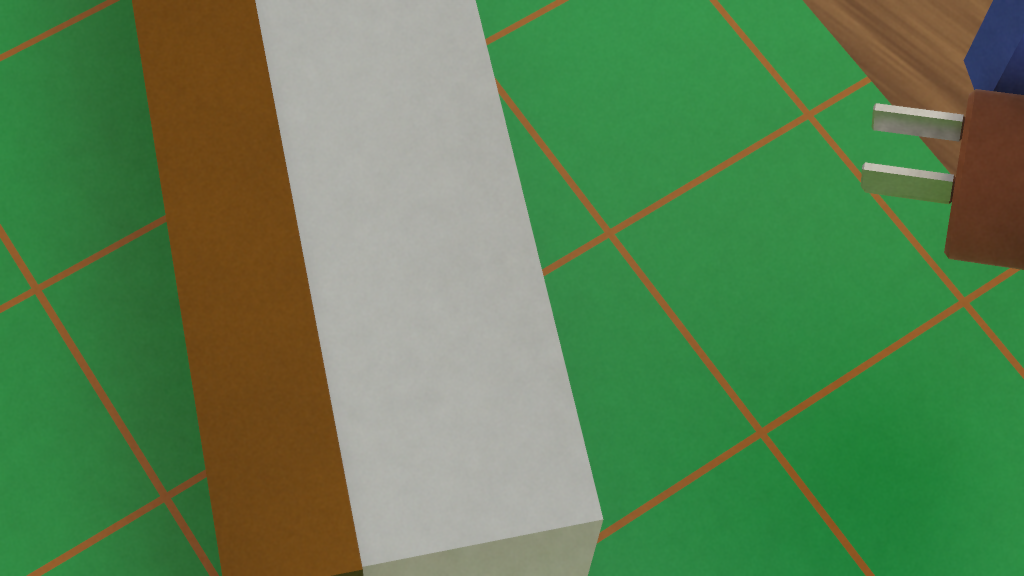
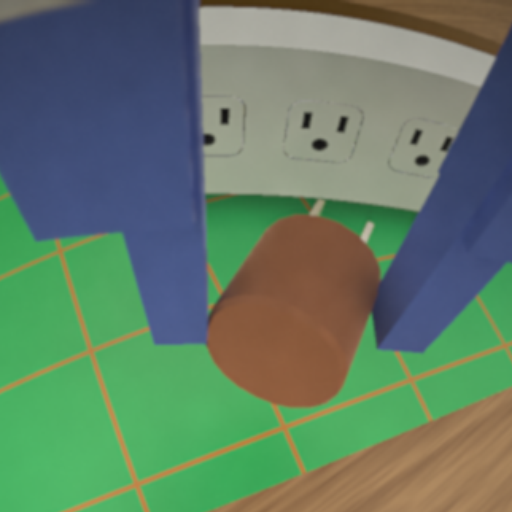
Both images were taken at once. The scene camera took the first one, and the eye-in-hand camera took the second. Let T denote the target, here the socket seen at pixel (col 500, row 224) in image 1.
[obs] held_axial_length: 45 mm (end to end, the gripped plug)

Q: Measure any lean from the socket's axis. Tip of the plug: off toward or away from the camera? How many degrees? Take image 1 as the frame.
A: Away, 21°
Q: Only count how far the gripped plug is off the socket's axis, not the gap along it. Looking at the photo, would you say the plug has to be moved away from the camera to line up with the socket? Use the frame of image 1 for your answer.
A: Yes
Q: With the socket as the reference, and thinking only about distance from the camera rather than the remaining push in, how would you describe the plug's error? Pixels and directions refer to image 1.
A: Closer to the camera than the target
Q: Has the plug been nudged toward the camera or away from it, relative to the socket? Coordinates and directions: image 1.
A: Toward it
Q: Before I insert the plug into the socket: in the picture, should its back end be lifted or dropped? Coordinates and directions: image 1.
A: Lifted
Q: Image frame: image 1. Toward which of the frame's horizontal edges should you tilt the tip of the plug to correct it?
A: Toward the bottom edge
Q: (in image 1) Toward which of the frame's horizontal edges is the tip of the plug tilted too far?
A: Toward the top edge
